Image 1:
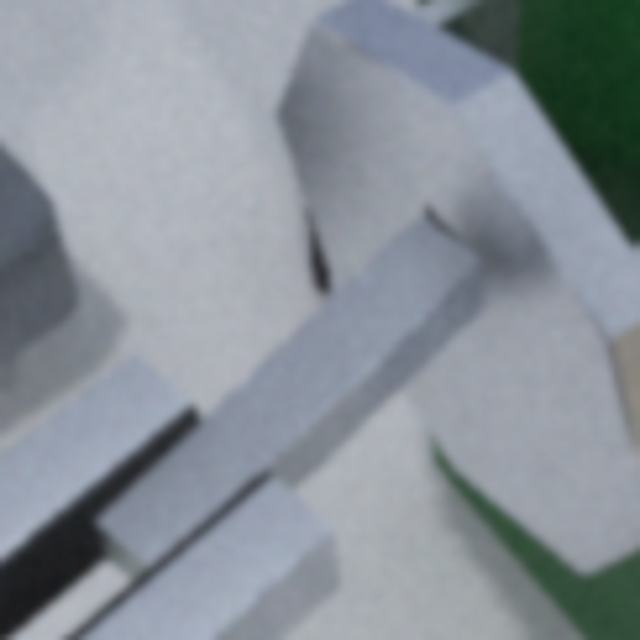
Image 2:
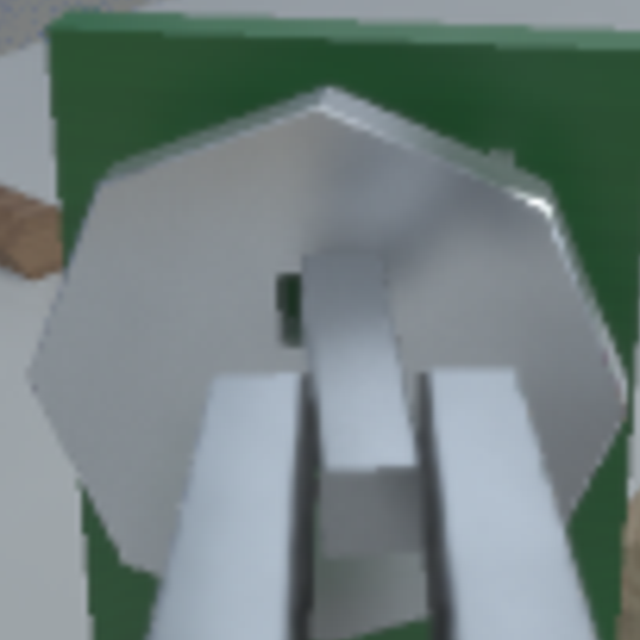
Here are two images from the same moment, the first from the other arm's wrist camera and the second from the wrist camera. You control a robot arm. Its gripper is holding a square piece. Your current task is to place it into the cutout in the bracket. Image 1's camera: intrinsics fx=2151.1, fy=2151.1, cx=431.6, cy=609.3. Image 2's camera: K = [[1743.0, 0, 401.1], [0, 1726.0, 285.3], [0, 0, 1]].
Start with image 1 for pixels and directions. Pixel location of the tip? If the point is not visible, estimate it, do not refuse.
[452, 262]
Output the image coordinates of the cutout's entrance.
[451, 255]
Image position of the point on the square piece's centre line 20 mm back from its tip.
[316, 391]
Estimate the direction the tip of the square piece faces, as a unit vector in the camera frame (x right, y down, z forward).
[0.67, -0.68, 0.30]
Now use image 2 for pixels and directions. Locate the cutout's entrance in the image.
[318, 312]
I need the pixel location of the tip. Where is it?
[341, 288]
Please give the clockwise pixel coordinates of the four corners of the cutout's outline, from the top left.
[276, 272], [358, 276], [358, 350], [278, 346]
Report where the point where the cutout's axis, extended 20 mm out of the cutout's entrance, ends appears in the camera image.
[287, 393]
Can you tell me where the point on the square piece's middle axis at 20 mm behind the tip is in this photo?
[353, 374]
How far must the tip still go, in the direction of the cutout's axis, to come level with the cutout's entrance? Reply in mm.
2.0 mm
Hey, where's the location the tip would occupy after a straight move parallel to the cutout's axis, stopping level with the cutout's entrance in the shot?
[344, 281]
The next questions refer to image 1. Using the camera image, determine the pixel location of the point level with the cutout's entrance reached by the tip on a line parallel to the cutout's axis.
[468, 252]
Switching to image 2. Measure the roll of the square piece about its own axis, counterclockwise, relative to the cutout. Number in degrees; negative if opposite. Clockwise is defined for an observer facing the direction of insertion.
1
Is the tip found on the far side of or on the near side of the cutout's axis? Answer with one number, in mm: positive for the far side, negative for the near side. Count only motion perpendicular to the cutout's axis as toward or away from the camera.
-4.6
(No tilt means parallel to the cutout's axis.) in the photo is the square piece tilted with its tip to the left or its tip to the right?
left
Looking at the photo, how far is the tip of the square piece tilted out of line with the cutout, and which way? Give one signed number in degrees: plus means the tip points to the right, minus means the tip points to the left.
-11°
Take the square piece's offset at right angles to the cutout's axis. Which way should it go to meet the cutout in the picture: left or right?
Left
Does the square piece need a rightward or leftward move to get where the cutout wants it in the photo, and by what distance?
Leftward, 1.5 mm
